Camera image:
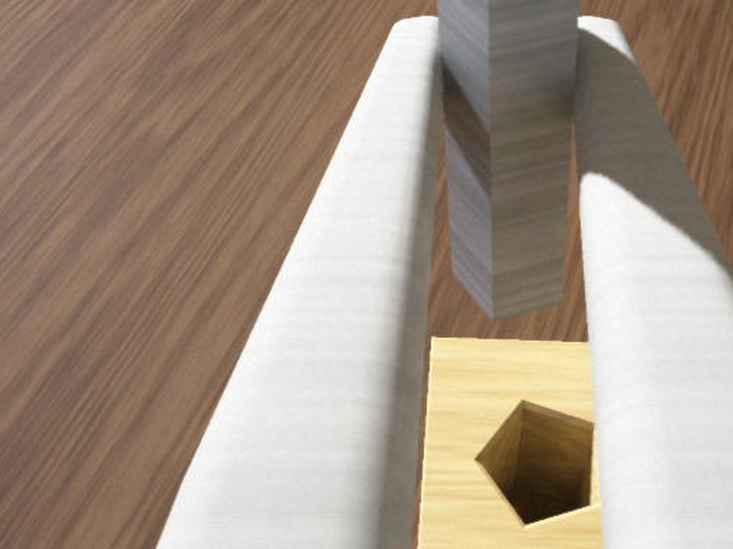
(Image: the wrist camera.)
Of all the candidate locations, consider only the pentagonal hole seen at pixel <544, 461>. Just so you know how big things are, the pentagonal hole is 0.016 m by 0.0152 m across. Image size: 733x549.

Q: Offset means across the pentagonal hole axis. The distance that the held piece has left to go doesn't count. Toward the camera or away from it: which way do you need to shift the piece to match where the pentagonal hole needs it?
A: Toward

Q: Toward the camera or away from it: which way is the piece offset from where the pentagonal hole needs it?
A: Away

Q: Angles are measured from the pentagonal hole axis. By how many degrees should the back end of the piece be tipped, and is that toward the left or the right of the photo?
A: 3.3°, toward the right.

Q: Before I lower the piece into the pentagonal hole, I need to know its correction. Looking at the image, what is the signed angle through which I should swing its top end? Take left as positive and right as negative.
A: -3.3°

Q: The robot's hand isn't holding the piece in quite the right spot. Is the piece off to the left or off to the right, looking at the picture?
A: It's off to the left.

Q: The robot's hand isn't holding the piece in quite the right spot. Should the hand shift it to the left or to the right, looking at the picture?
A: It should shift it to the right.

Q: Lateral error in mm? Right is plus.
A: -7 mm
